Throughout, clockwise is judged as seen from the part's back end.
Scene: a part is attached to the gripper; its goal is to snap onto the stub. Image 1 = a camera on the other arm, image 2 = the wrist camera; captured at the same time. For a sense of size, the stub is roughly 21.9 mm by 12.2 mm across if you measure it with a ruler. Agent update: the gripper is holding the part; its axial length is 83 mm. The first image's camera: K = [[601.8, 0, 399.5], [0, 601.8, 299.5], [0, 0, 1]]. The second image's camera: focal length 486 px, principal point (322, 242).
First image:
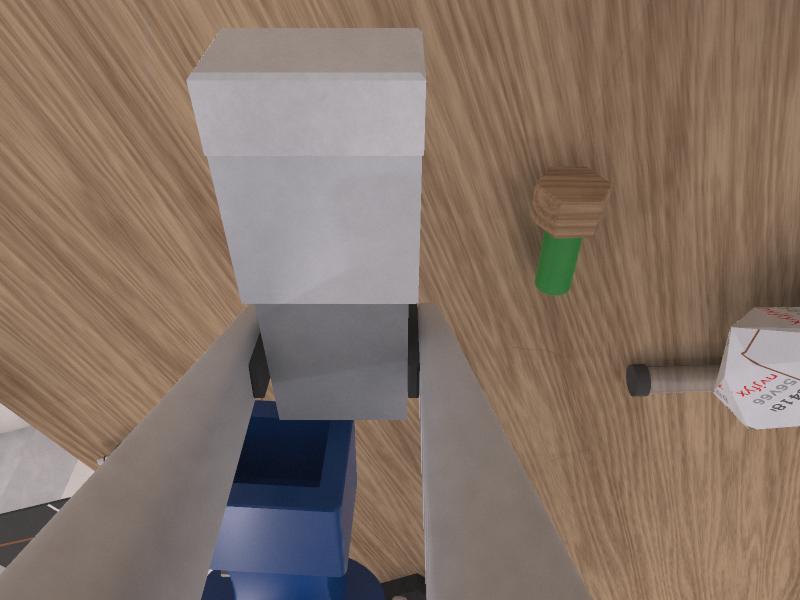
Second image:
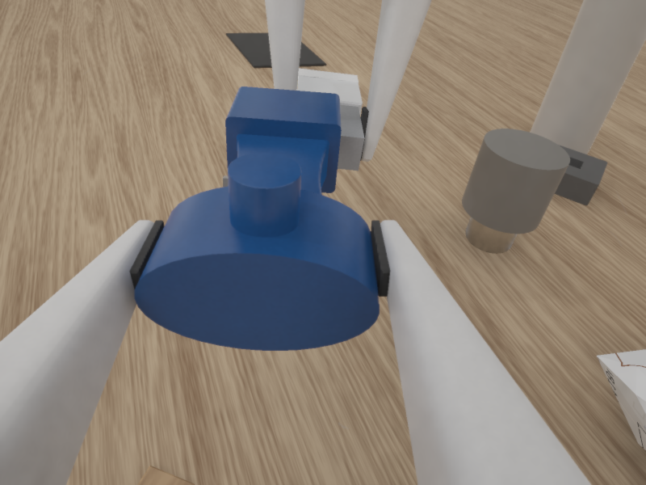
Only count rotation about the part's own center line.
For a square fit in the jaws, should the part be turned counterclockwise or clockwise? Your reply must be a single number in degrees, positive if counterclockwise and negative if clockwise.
4
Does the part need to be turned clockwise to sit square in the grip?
no
